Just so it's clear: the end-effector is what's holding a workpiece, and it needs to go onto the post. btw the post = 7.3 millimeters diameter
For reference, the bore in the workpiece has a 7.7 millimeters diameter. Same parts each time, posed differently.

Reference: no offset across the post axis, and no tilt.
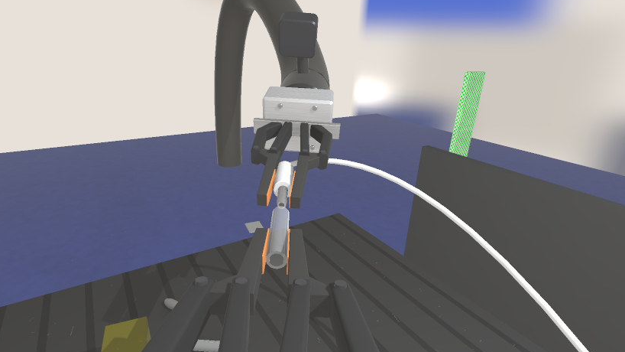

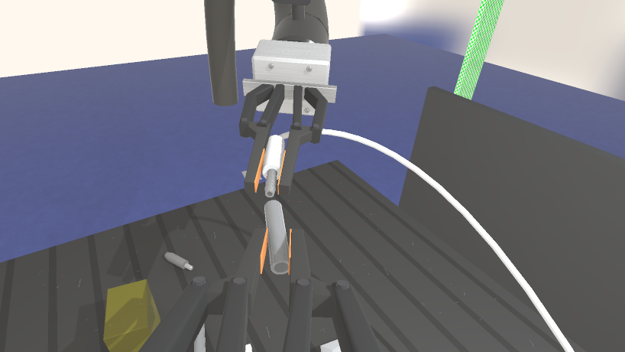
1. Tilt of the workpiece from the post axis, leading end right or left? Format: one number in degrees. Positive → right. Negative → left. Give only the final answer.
-9

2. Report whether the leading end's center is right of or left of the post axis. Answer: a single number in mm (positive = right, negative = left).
2.9

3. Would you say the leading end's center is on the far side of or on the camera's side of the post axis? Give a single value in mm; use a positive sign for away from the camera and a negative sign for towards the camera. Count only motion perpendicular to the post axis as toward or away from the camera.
2.3

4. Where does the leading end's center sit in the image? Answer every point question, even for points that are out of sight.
[272, 206]

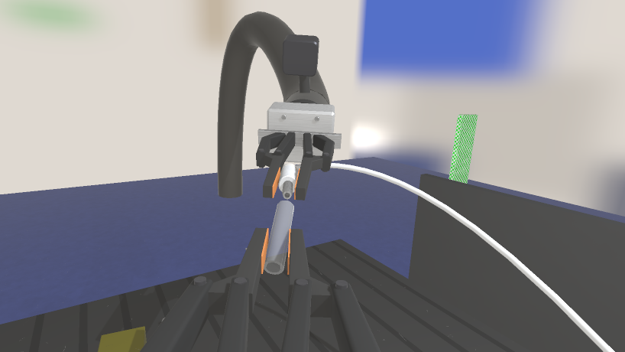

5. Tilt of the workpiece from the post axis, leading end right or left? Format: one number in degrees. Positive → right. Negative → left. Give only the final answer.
4

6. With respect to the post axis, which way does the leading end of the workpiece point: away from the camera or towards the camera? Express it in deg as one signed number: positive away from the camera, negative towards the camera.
-20

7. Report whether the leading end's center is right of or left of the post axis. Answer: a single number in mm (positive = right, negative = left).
-0.3

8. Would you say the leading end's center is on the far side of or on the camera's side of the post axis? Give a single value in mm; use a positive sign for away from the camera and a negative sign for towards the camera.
1.5

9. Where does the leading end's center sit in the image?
[285, 206]
